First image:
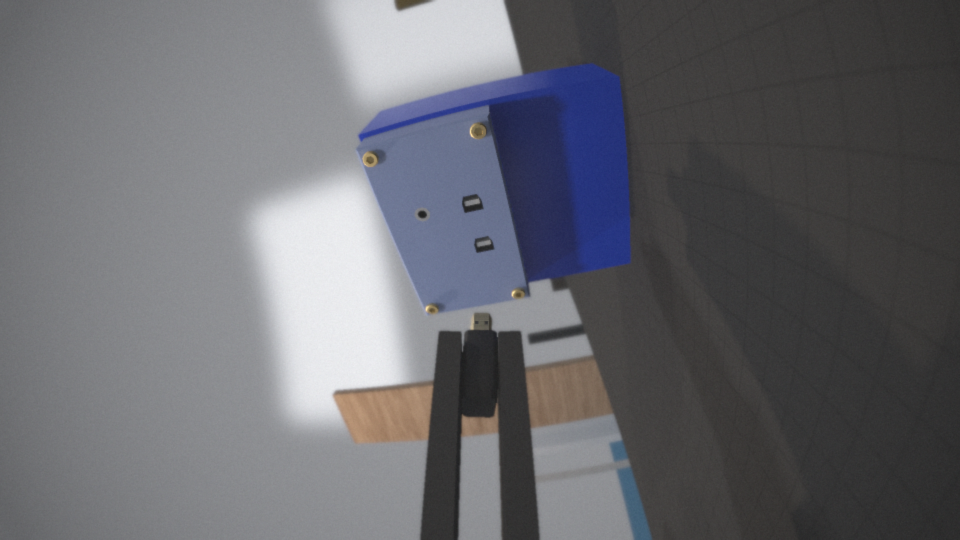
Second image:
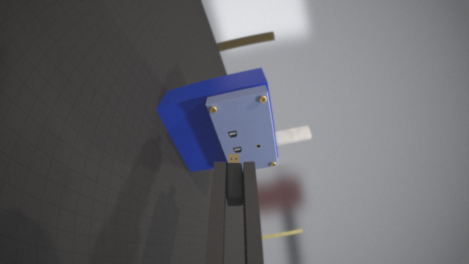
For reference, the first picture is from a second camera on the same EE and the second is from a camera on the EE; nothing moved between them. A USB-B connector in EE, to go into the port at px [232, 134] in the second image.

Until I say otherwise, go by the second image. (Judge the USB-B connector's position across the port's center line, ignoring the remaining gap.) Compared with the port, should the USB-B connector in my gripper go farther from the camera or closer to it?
It should go farther from the camera.
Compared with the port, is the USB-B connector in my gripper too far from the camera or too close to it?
It's too close to the camera.
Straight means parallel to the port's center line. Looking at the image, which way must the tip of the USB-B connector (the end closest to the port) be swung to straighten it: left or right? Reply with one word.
right
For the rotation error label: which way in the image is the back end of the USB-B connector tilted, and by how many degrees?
Right, 2°
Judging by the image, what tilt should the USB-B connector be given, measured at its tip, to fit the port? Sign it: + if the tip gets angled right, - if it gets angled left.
2°
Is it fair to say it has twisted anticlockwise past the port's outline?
No
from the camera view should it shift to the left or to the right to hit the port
to the left
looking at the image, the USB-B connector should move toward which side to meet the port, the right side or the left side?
the left side
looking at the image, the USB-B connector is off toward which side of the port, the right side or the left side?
the right side
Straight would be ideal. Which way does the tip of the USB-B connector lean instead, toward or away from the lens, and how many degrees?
Toward the lens, 2°
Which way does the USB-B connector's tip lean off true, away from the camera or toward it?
Toward
